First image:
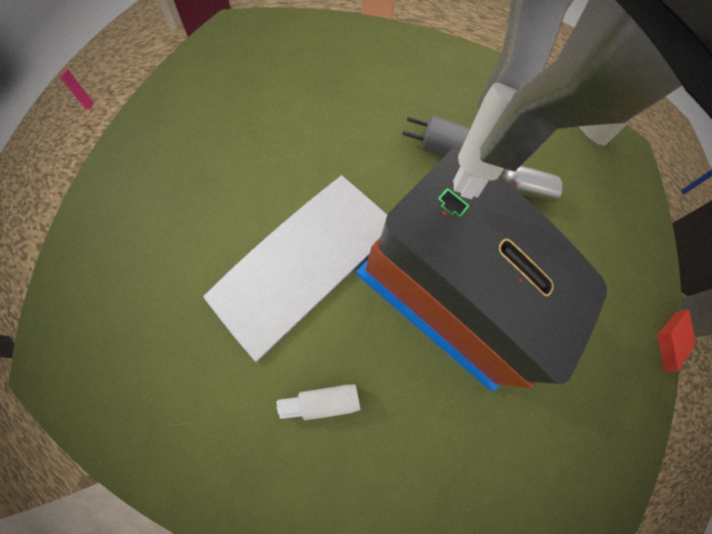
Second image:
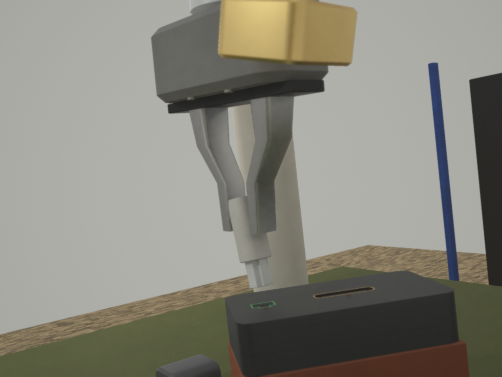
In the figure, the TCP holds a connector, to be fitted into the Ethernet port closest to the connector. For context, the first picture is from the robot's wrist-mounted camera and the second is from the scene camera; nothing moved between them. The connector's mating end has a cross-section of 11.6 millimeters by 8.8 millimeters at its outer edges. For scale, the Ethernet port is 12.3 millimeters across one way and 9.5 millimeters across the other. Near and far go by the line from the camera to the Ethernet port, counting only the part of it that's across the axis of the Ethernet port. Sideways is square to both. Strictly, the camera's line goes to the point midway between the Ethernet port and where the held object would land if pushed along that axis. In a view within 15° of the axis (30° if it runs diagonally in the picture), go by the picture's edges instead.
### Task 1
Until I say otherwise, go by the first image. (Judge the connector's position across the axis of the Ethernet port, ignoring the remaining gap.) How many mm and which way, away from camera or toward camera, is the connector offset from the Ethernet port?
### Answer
2.8 mm away from the camera.

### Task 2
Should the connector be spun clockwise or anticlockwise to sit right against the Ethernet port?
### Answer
clockwise

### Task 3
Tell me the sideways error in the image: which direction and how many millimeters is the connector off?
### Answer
Right, 1.0 mm

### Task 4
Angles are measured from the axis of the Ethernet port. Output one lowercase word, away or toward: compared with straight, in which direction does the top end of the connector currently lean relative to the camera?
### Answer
away

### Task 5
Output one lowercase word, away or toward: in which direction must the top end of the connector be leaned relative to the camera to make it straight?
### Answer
toward

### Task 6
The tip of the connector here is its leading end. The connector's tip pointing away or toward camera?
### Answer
toward
